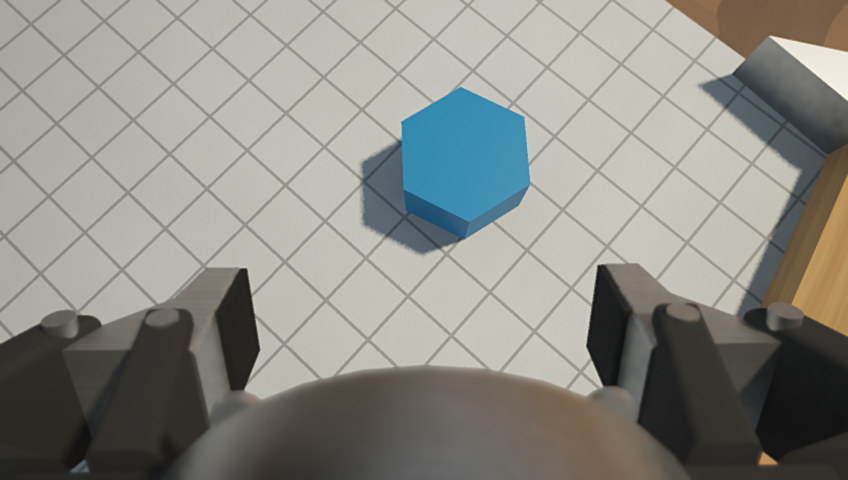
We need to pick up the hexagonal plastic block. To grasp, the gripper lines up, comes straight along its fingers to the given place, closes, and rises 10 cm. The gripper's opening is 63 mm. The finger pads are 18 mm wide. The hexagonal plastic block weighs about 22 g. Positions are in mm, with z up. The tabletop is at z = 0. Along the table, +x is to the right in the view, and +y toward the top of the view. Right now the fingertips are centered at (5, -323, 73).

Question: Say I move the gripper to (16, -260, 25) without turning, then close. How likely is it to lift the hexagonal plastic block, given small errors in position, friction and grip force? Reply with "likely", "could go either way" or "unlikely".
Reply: could go either way

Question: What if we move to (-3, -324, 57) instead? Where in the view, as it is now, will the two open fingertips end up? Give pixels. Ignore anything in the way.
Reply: (239, 321) and (535, 318)

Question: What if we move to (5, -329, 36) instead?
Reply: (295, 351) and (550, 348)
